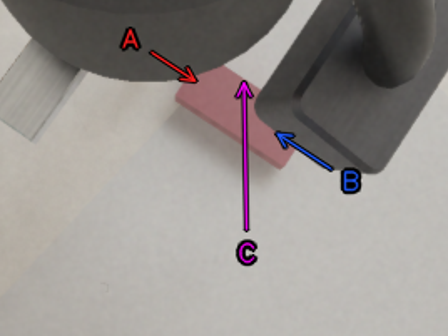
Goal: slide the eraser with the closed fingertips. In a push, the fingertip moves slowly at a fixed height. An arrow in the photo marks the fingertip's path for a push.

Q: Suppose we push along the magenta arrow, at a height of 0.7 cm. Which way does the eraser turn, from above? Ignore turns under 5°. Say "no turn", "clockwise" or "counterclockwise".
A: counterclockwise
